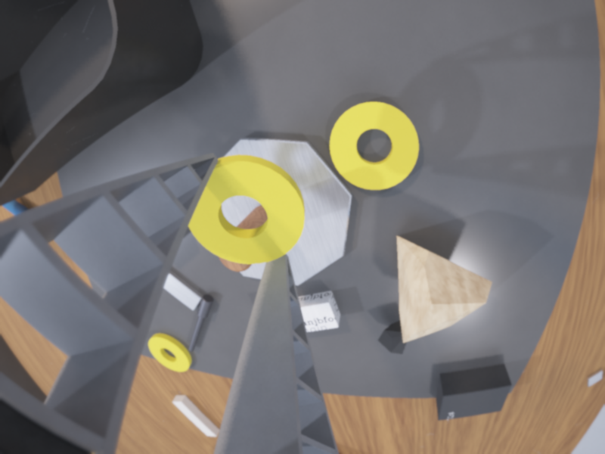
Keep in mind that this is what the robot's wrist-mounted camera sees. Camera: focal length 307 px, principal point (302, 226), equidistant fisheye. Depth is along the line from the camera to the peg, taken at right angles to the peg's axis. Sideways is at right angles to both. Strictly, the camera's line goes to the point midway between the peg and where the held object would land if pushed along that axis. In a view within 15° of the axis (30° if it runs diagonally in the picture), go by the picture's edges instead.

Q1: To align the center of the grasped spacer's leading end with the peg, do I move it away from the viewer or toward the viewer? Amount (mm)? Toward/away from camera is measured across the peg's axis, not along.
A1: away, 26.1 mm
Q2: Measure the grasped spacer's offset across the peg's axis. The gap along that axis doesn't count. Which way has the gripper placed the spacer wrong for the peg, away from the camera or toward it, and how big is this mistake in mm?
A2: Toward the camera, 26.1 mm.
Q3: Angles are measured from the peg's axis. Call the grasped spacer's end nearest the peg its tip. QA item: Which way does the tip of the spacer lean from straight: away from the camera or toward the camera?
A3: The tip leans 2° toward the camera.
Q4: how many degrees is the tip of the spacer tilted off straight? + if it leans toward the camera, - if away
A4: +2°
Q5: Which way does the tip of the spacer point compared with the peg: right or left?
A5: Left
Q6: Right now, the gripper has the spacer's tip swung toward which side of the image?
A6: Left
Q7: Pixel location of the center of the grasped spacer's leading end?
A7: (245, 209)
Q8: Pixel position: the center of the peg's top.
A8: (233, 256)
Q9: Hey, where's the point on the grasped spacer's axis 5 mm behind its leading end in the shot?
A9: (243, 216)
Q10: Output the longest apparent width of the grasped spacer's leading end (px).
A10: 117 px
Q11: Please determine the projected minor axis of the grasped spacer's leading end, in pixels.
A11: 98 px
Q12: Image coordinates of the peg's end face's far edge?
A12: (225, 265)
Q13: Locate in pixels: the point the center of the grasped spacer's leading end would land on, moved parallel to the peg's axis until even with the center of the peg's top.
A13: (252, 203)
